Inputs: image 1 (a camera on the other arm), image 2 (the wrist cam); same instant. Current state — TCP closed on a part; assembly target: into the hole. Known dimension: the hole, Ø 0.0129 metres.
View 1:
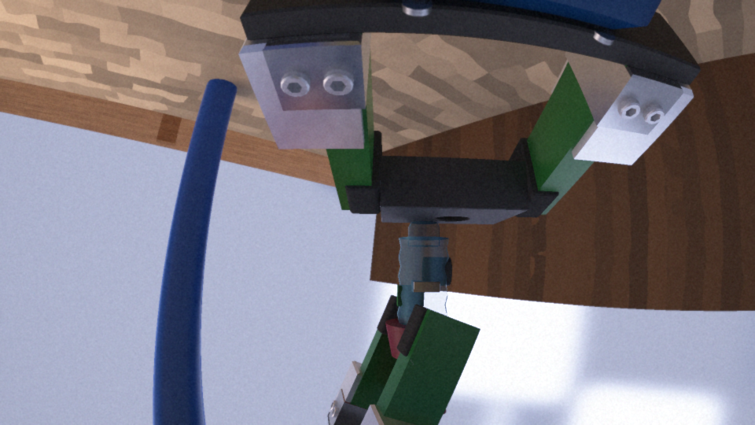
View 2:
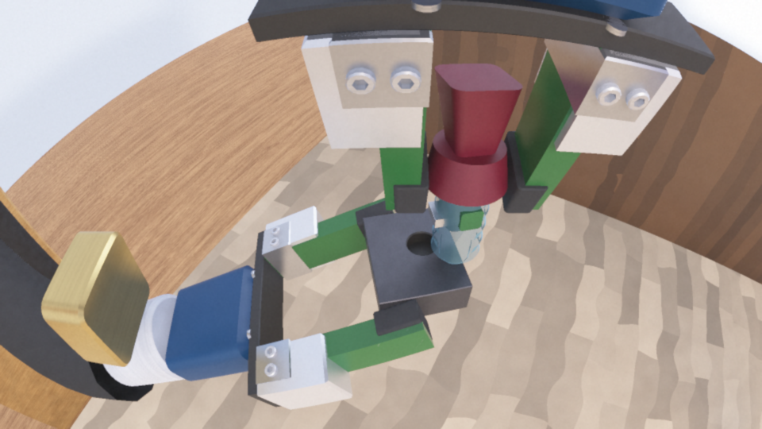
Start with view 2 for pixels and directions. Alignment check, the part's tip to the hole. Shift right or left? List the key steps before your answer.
Tip at [453, 254], hole at [422, 243]
Gap along the axis ≈ 0.2 mm
Pushed straight in, it lands at [453, 254]
Its miss has a component of 32.6 px right
Scale that way ≈ 2.37 px/mm
Offset = 32.6 / 2.37 = 13.8 mm
=> Left
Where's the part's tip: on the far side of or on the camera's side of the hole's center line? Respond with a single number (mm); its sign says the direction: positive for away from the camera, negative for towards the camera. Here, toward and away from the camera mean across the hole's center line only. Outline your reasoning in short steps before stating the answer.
View 2: tip at [453, 254], hole at [422, 243]
View 1: tip at [424, 222], hole at [451, 219]
Let g be the gap along the axis, d the offset away from view 2's camera, and s the offset to the right in view 2
s ≈ 13.8 mm
In view 2 it looks -3.8 mm out along the axis: 0.66 g + 0.75 d - 0.05 s = -3.8
In view 1 it looks 1.4 mm out along the axis: 0.99 g + 0.07 d + 0.12 s = 1.4
Solving: g = 0.0 mm, d = -4.2 mm
=> -4.2
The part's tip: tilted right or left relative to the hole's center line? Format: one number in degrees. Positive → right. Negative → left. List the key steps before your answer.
Tip at [453, 254]
50 mm back along its center line: [469, 151]
If it were straight, that would be at [469, 151]
The difference has a component of 0.0 px right
At about 3.13 px/mm, that's 0.0 / 3.13 = 0.0 mm
Its rear end leans asin(0.0 / 50) = 0° that way
=> 0
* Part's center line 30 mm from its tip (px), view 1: [422, 298]
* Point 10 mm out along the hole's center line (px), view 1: [451, 246]
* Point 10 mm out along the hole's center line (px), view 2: [423, 226]
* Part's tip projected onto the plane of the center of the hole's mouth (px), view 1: [424, 222]
